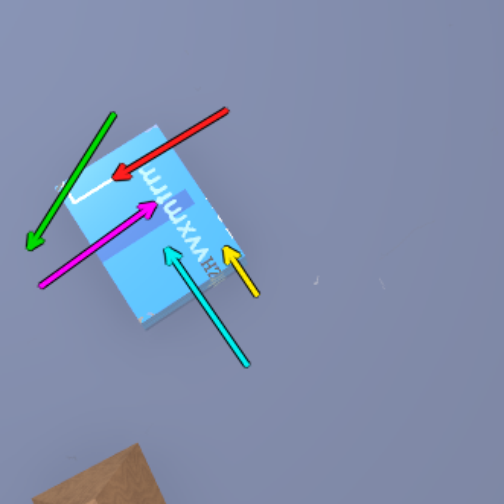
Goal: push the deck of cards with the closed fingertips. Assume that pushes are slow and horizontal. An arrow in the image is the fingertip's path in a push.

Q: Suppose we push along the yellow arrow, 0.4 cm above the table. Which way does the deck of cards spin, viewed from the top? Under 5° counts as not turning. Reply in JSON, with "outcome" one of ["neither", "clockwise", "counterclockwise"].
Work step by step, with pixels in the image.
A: The push goes from (256, 294) to (225, 248).
In the image, it goes mostly up.
The center of mass is at (151, 226).
The push's line passes right of the center of mass.
Pushing up, right of the center of mass, turns it counterclockwise.
Answer: {"outcome": "counterclockwise"}
